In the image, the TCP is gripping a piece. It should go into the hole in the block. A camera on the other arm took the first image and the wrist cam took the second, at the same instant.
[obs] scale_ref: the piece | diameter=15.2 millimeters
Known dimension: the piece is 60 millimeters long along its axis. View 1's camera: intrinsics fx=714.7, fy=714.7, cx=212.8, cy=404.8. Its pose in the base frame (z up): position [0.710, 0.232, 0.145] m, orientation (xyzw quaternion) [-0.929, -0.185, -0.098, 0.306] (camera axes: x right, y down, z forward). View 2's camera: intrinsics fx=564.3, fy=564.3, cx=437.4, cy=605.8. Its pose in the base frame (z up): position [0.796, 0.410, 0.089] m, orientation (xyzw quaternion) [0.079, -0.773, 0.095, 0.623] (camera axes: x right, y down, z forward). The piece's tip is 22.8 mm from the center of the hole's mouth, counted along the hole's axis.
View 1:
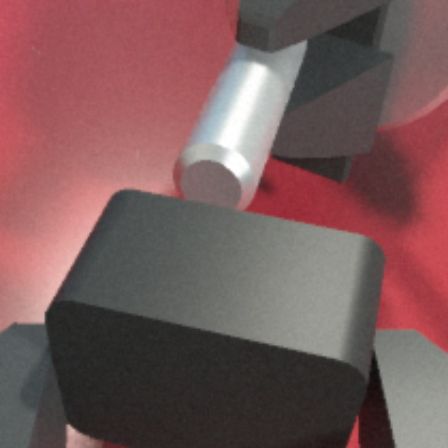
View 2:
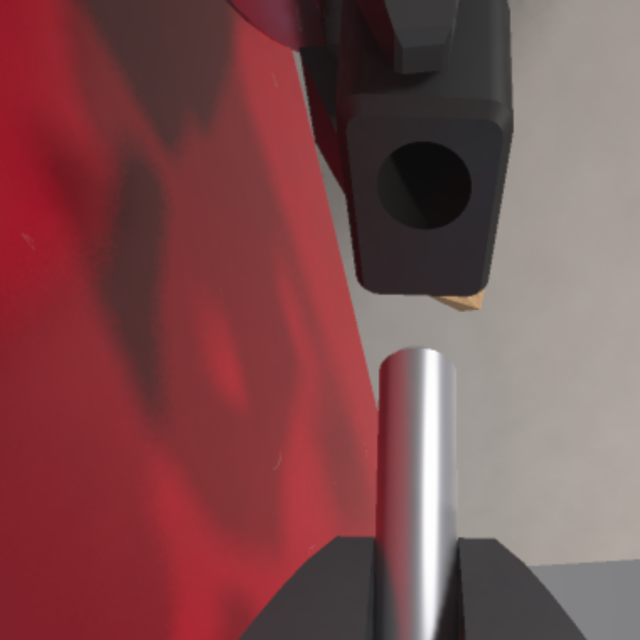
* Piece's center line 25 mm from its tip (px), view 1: (241, 115)
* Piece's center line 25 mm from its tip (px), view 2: (416, 482)
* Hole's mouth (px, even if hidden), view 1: (281, 289)

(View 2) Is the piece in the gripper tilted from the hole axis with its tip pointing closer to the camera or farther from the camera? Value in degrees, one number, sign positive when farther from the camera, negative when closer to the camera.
0

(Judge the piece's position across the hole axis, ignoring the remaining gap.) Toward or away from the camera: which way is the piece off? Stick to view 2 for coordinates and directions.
Away from the camera
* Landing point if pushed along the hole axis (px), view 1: (175, 271)
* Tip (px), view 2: (417, 364)
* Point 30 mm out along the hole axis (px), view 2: (423, 339)
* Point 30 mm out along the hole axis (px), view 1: (312, 179)
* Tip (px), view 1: (210, 188)
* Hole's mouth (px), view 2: (424, 189)

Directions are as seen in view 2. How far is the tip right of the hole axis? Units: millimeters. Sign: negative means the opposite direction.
-1.0

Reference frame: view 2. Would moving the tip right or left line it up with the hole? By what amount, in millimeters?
1.0 mm right
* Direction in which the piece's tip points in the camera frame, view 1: [-0.24, 0.76, -0.61]
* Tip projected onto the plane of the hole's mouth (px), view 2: (418, 265)
